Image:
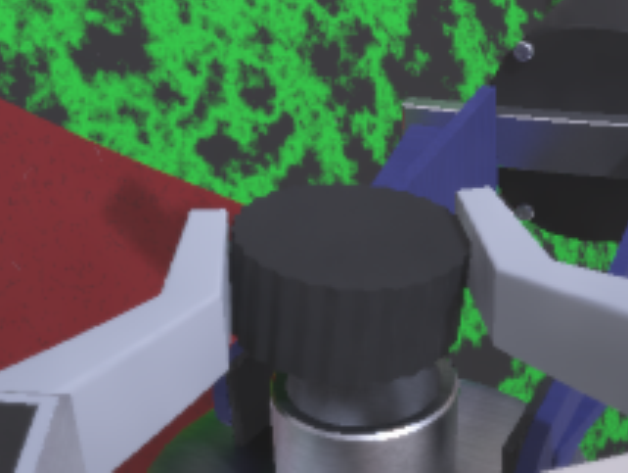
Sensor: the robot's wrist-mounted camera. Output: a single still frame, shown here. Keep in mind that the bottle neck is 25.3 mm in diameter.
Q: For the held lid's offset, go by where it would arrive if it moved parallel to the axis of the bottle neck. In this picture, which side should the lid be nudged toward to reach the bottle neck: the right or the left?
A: It should be nudged toward the right.

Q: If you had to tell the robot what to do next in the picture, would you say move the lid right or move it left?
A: I'd say move it right.

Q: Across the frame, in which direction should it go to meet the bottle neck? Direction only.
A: right

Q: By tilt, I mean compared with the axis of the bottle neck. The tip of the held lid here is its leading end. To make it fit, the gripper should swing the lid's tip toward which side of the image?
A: Right

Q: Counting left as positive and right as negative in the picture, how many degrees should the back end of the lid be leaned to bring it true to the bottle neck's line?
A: 6°

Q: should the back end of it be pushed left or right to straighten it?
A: left

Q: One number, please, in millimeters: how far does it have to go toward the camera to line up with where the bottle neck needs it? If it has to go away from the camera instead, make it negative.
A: +5.4 mm
